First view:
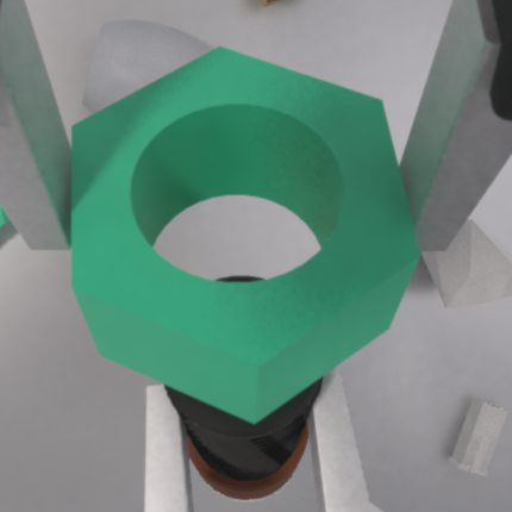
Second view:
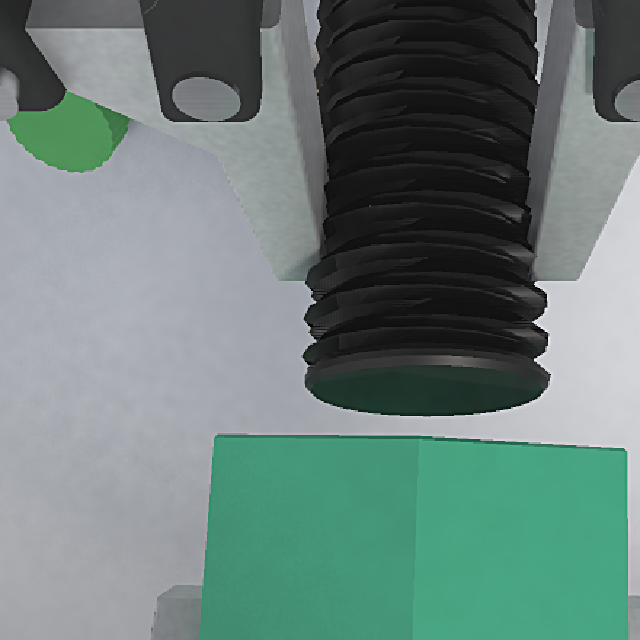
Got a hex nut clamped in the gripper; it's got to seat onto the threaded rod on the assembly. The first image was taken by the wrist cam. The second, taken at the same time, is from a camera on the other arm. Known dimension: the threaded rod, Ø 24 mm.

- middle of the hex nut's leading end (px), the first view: (236, 269)
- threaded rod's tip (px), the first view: (241, 352)
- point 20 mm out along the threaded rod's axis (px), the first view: (238, 309)
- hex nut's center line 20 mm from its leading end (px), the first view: (236, 189)
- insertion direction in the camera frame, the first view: [0.04, 0.35, 0.93]
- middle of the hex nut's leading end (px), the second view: (421, 445)
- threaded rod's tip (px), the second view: (427, 393)
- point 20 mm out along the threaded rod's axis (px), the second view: (426, 617)
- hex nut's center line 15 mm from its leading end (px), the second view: (416, 595)
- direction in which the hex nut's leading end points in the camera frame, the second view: [0.03, -0.98, 0.20]
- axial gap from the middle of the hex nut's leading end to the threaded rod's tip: 3.0 mm
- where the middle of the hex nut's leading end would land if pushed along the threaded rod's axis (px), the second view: (421, 416)
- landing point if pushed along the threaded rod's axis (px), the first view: (237, 277)
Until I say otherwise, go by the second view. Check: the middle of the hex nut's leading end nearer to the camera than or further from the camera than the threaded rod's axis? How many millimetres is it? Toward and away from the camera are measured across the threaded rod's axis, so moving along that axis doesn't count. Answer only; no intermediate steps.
further, 11.0 mm
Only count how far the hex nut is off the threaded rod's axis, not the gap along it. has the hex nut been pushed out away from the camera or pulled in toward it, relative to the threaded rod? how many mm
pushed out away from the camera, 11.0 mm
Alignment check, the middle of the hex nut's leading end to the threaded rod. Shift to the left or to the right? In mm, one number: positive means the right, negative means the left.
0.5
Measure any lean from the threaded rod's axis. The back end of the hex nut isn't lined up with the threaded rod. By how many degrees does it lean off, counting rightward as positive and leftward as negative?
-2°
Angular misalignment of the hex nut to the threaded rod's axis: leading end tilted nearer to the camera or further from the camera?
nearer
